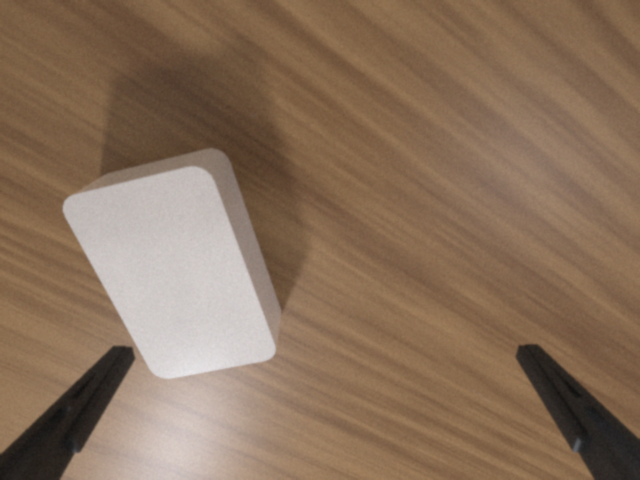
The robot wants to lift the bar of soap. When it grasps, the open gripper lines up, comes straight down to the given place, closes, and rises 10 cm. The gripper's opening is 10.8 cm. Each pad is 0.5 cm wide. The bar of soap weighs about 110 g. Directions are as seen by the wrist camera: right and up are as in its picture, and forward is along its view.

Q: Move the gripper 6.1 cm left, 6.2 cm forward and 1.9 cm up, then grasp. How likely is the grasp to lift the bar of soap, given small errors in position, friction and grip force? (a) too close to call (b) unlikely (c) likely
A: c

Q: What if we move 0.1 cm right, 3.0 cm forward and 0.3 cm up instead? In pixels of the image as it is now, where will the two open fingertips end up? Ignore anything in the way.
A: (174, 321) and (477, 320)

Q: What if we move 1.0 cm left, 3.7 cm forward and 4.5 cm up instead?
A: (152, 204) and (441, 202)
